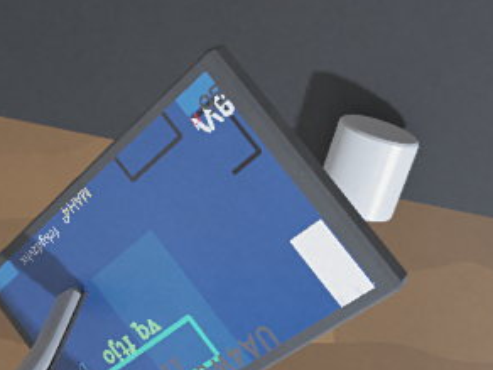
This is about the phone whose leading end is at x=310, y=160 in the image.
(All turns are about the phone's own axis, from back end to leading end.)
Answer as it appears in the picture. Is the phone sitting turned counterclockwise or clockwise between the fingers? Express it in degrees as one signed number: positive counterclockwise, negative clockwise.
-28
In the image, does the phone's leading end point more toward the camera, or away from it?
Toward
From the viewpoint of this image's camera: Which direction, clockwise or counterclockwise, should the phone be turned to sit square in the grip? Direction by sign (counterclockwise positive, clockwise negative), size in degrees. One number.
28
